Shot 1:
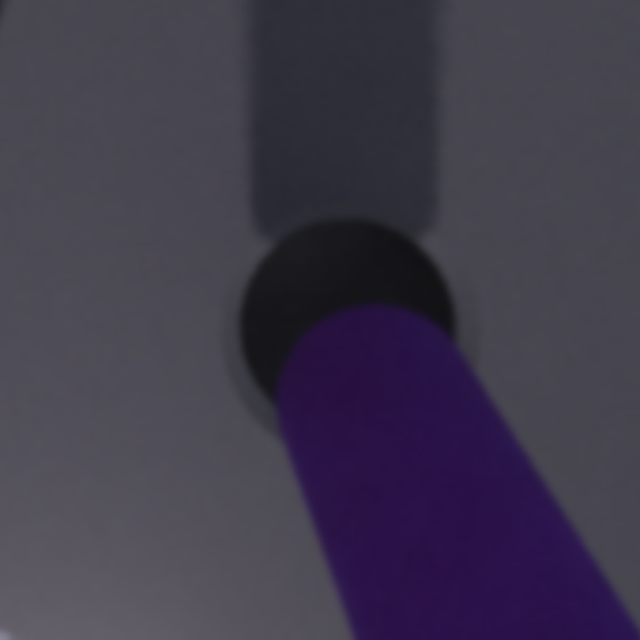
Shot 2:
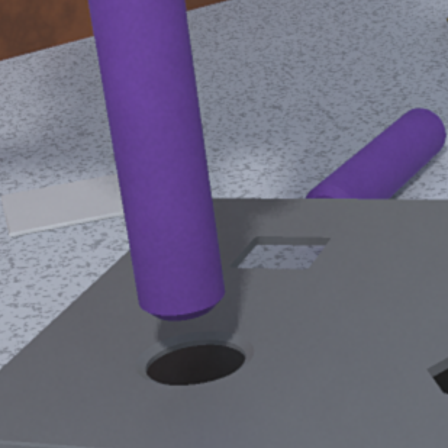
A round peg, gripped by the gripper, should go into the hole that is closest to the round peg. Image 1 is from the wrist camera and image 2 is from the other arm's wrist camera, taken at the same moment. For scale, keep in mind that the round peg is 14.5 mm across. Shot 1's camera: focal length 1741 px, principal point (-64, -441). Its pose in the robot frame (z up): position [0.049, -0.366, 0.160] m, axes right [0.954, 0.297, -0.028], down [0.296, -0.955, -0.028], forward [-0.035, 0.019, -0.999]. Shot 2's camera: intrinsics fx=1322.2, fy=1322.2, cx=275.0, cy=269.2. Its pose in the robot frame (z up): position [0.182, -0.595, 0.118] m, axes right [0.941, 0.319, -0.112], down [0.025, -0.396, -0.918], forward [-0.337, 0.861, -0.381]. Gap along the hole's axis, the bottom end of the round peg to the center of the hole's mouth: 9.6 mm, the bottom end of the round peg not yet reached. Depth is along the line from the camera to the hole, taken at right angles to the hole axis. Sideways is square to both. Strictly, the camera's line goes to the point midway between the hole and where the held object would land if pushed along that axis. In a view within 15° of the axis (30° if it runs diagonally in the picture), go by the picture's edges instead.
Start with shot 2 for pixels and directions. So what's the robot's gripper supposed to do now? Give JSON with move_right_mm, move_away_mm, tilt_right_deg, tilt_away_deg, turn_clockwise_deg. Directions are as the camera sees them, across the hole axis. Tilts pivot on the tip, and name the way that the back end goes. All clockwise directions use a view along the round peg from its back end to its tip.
{"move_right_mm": 0.6, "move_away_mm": 0.5, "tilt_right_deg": 0, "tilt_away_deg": 0, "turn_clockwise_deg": 0}
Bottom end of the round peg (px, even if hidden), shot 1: (371, 394)
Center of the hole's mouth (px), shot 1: (350, 332)
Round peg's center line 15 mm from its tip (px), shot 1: (422, 499)
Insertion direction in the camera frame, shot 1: [0.03, 0.03, 1.00]
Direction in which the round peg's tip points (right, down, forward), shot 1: [0.03, 0.03, 1.00]
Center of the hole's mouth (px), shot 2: (194, 357)
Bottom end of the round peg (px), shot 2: (183, 307)
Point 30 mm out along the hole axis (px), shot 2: (169, 191)
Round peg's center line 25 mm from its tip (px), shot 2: (161, 165)
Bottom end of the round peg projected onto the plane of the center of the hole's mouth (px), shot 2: (191, 358)
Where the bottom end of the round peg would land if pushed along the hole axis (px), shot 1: (344, 339)
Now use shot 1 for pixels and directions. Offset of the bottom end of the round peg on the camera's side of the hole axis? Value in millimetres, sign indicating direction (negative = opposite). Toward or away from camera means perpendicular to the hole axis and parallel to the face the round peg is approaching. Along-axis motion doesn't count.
-0.3
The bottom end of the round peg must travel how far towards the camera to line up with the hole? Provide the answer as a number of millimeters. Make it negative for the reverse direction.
0.3
